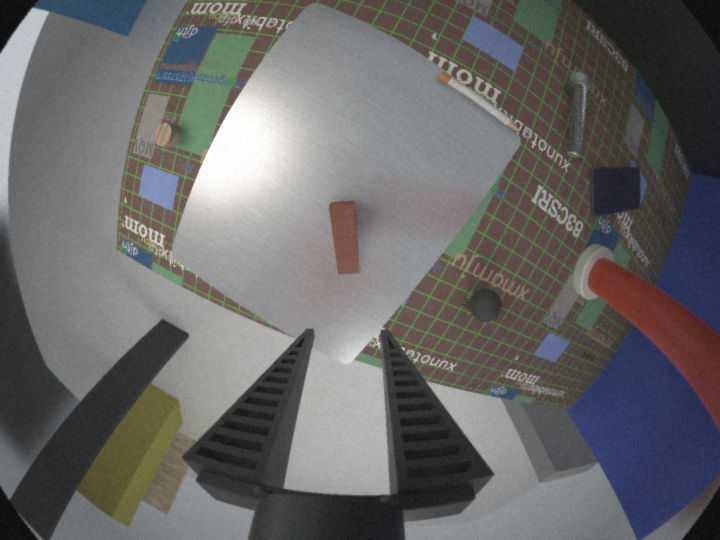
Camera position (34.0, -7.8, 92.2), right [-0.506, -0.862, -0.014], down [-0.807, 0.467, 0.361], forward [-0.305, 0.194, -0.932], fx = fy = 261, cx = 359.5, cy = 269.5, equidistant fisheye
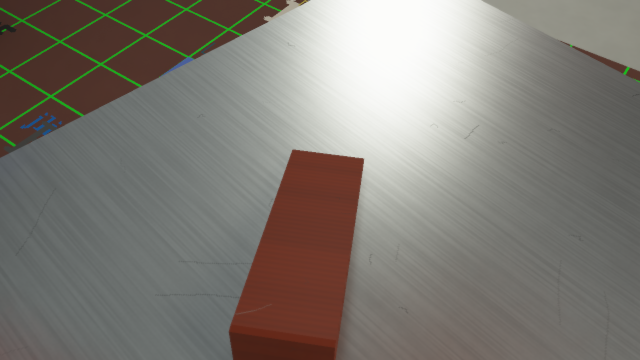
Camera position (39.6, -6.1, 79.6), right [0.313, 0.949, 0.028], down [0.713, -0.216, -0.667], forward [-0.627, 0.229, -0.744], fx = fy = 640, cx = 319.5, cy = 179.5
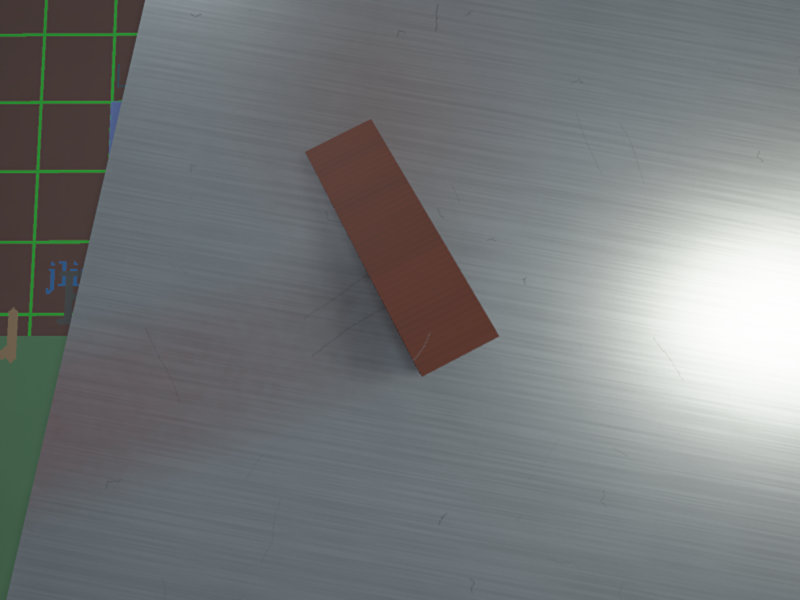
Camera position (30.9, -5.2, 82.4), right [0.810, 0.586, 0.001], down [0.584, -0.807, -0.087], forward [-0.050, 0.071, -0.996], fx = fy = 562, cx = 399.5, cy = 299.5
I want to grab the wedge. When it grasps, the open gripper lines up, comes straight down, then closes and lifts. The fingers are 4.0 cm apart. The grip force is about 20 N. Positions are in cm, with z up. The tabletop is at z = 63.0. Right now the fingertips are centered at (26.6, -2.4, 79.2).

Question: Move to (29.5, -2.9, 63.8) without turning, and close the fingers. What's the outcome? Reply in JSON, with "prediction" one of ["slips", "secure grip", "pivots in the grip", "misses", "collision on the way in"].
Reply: {"prediction": "secure grip"}

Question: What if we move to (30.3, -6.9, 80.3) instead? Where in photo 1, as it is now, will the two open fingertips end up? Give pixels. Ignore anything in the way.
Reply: (344, 251) and (427, 251)

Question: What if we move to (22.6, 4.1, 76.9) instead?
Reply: (285, 379) and (332, 382)
